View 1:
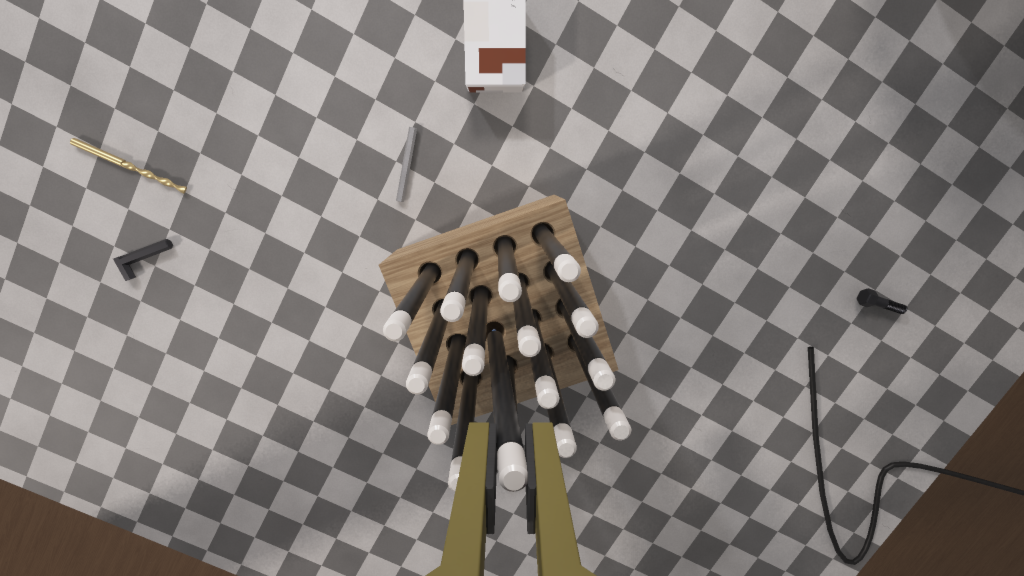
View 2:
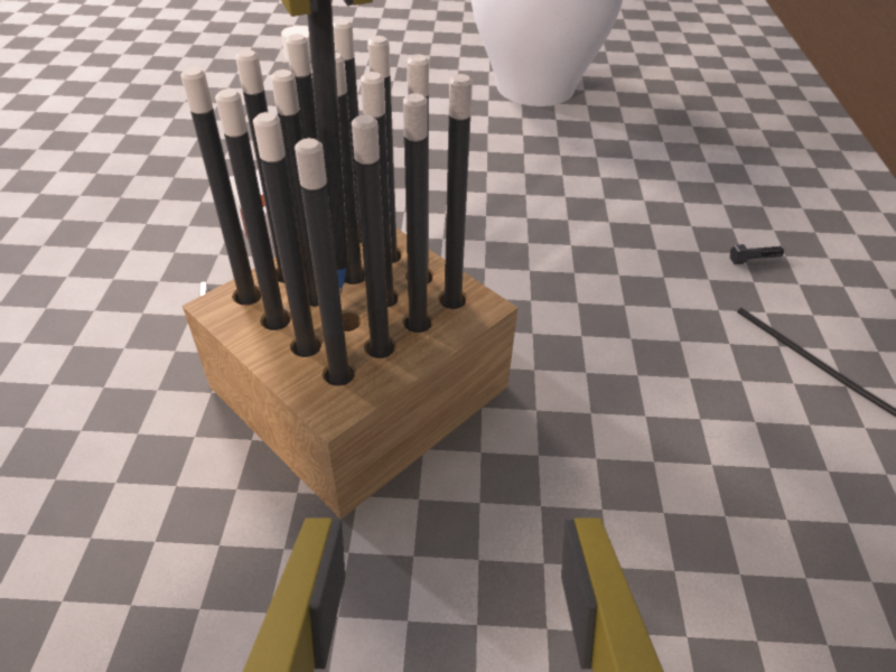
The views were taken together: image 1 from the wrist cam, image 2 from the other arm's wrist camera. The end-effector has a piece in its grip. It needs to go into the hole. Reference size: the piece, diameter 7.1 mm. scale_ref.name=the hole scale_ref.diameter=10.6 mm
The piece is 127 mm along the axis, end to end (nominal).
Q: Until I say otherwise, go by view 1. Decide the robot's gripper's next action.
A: Swing the piece's tail end 2.3 degrees left, pivoting on its leading end. Move the piece 4.6 mm away from the camera. Then guide it straight in.
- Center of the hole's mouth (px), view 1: (494, 332)
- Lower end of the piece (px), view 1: (493, 329)
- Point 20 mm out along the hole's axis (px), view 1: (493, 345)
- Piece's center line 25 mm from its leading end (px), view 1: (496, 345)
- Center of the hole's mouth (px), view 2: (347, 320)
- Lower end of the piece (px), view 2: (340, 293)
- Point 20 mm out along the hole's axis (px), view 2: (342, 280)
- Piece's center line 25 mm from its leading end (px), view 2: (336, 238)
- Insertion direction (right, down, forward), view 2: [-0.03, 0.70, 0.72]
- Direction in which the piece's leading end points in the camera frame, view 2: [-0.05, 0.73, 0.69]
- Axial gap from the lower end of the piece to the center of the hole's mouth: 10.1 mm
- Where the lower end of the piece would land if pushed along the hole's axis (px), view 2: (343, 313)
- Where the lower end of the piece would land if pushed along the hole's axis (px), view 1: (494, 323)
